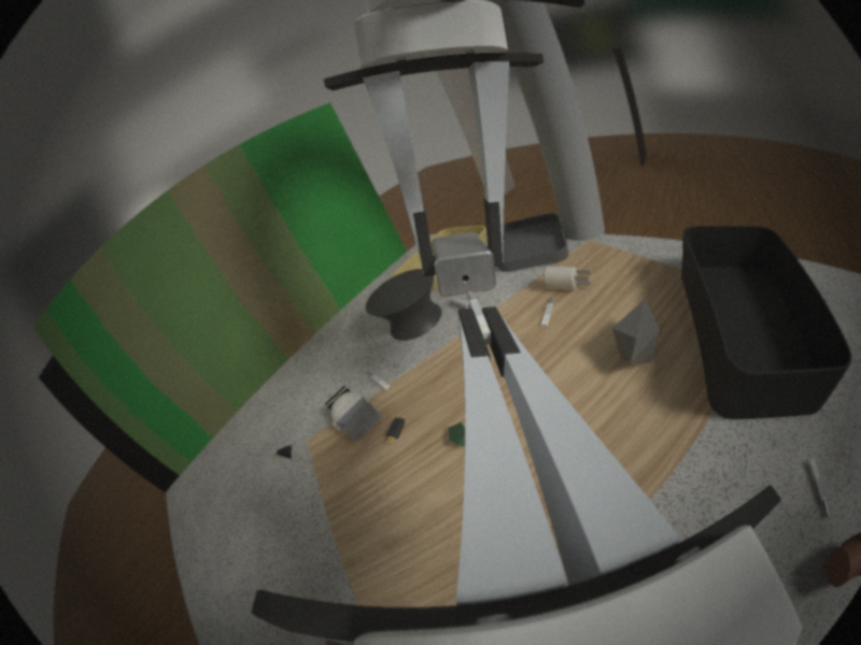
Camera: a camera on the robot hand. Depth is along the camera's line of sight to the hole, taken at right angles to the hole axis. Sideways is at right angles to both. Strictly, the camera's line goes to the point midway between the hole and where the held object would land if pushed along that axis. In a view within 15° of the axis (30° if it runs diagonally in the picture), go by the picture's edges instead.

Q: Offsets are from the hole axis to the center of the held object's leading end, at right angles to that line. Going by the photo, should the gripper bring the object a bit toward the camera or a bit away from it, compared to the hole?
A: A bit toward the camera, 3 mm.
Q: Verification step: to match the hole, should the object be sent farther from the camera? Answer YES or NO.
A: NO
